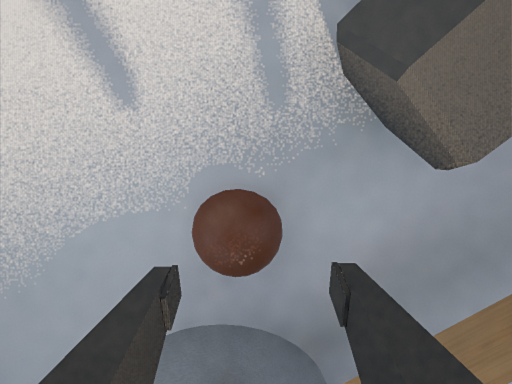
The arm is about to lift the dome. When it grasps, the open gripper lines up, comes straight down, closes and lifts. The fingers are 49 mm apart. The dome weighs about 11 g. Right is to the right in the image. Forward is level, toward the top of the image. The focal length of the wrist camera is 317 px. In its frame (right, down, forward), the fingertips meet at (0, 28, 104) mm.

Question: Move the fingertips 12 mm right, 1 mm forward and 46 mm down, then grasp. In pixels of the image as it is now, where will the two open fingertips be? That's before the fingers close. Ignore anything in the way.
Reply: (225, 213) and (331, 211)

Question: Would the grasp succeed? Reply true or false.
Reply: false

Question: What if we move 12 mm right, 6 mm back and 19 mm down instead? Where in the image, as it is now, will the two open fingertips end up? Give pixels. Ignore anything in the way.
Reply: (223, 259) and (348, 257)

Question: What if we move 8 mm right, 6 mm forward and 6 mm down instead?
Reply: (206, 254) and (352, 251)

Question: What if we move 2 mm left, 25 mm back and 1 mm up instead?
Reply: (179, 339) and (318, 336)

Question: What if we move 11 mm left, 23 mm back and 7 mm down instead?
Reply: (159, 319) and (290, 316)

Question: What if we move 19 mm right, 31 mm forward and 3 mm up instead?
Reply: (237, 196) and (410, 193)

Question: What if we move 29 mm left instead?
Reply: (89, 280) and (240, 277)
